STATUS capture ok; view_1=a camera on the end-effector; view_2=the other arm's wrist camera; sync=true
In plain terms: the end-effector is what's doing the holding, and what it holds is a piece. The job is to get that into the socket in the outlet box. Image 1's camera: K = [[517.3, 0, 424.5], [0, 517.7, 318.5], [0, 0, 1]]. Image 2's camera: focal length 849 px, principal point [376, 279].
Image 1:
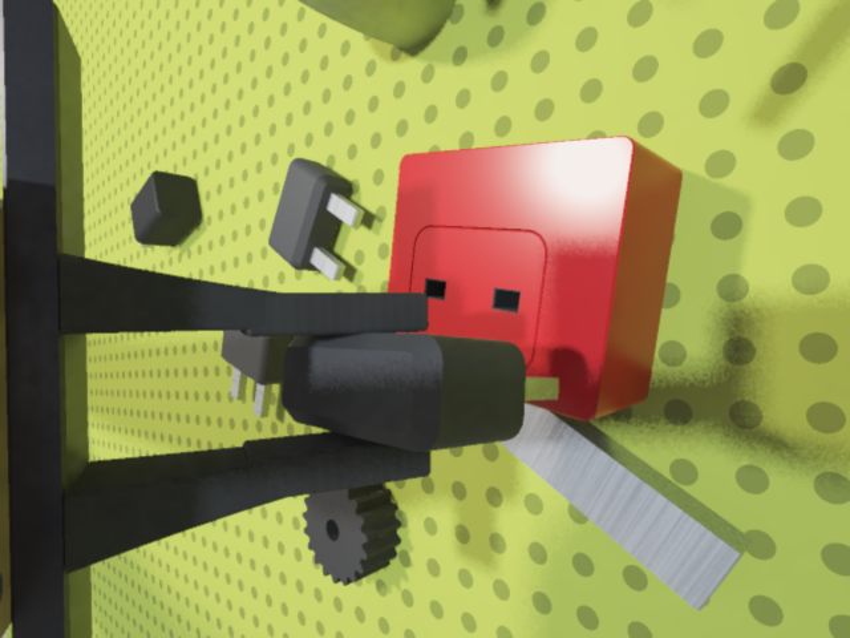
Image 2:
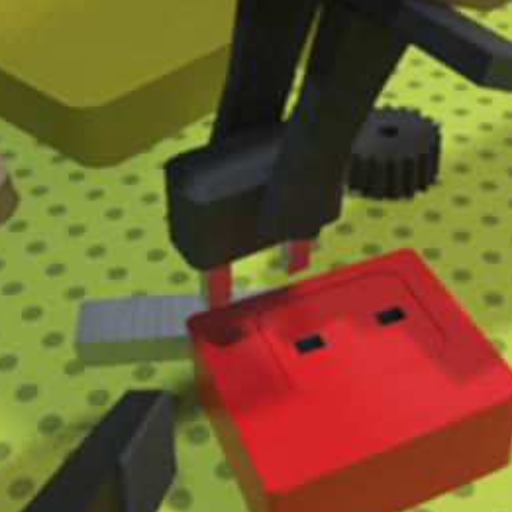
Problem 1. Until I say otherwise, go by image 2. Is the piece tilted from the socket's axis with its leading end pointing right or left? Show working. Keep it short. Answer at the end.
Leading end at [256, 284]
30 mm back along its center line: [258, 189]
If it were straight, that would be at [246, 184]
The difference has a component of 11.9 px right
At about 4.58 px/mm, that's 11.9 / 4.58 = 2.6 mm
Its back end leans asin(2.6 / 30) = 5° that way, so its leading end points left
So: Left
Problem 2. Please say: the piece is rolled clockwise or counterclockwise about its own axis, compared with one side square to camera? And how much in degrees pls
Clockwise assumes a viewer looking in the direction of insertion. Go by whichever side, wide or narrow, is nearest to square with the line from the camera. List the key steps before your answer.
Across its leading end, its midline runs from [204, 306] to [304, 264]
Square to the camera, that would run from [197, 283] to [314, 285]
So it's rolled about 32° counterclockwise
So: 32° counterclockwise
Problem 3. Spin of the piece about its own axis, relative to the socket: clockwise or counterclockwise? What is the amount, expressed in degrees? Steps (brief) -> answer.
Across its leading end, its midline runs from [204, 306] to [304, 264]
Matched to the socket, that would run from [200, 299] to [309, 270]
So it's rolled about 10° counterclockwise
So: 10° counterclockwise
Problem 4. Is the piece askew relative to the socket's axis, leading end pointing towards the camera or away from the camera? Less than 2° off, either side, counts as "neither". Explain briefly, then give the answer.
If it were straight, the piece would be seen about 48° from end-on
It's seen about 44° from end-on
Its back end leans 48 - 44 = 4° towards the camera, so its leading end points away from the camera
So: Away
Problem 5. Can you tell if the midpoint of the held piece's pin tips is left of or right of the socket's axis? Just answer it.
Left
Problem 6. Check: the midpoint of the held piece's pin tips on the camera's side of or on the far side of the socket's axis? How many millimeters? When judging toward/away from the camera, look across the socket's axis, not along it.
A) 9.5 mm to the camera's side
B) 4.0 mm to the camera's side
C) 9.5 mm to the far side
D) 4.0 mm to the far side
C
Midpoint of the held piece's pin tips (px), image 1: [500, 383]
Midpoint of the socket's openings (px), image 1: [468, 294]
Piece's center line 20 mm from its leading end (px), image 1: [435, 383]
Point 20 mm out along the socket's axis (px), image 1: [410, 292]
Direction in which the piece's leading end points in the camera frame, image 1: [0.71, 0.08, 0.70]
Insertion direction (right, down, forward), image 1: [0.68, -0.01, 0.73]
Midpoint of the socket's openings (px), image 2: [350, 329]
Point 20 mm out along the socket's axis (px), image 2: [350, 268]
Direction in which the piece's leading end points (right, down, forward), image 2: [-0.12, 0.70, 0.71]
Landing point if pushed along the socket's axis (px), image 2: [258, 306]
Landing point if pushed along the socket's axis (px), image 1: [520, 379]
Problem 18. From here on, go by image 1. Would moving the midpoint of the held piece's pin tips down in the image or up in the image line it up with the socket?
Up
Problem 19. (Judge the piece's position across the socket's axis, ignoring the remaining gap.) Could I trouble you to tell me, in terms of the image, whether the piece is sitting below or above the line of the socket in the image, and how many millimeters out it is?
Below, 20.6 mm
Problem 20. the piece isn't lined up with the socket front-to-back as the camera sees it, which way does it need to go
back, away from the camera
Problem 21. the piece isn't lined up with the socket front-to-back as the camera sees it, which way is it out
forward, toward the camera
